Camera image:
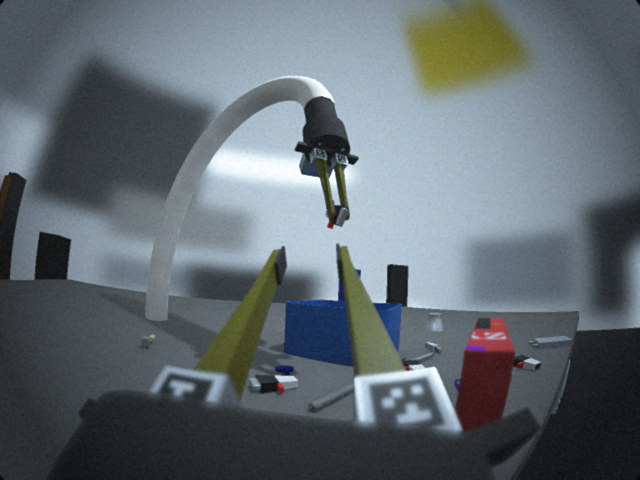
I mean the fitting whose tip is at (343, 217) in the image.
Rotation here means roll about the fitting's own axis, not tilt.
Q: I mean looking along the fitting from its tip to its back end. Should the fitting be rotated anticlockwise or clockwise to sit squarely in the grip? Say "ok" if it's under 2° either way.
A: Anticlockwise

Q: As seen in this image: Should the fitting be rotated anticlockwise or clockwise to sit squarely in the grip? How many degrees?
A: Anticlockwise, 10°

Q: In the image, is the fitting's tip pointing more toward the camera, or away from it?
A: Toward

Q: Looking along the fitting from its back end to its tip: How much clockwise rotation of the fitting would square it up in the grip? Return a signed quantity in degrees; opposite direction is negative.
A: 10
